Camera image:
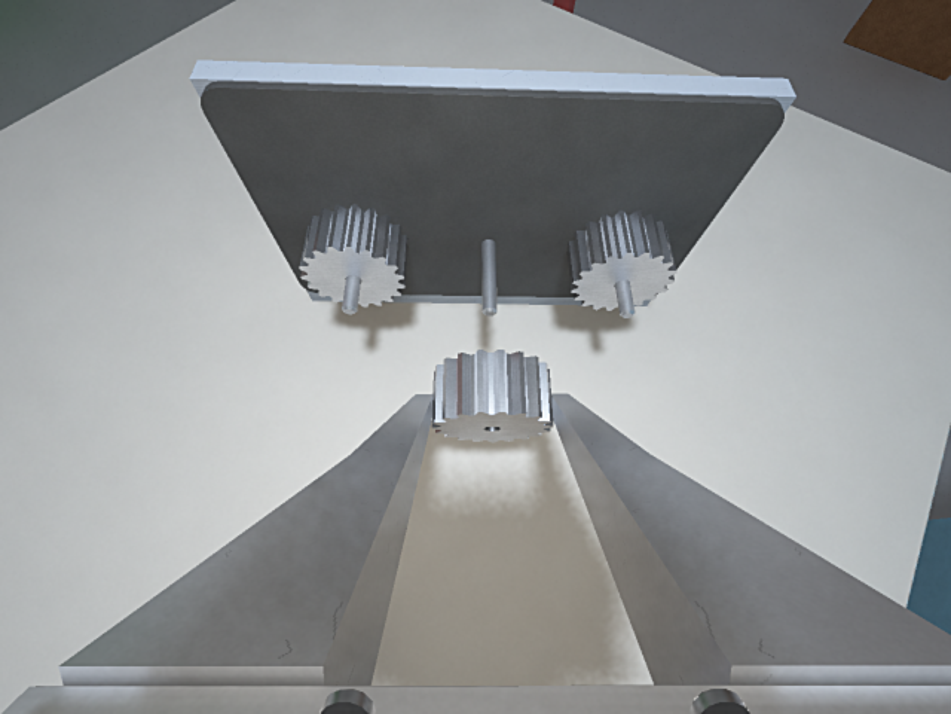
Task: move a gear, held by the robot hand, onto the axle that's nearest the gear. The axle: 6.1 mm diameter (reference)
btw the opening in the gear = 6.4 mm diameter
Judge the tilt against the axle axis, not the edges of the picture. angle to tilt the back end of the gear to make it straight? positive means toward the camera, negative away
+2°
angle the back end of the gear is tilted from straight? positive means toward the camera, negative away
-2°
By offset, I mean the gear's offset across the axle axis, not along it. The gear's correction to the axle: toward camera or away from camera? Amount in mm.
Away from camera, 3.6 mm.
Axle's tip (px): x=489, y=313
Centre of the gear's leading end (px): x=491, y=372
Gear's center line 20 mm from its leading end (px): x=492, y=425
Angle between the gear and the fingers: 53°
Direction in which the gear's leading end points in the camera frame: [0.00, -0.92, 0.40]
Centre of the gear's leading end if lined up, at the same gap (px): x=491, y=376
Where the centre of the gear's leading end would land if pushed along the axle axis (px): x=490, y=309
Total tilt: 2°
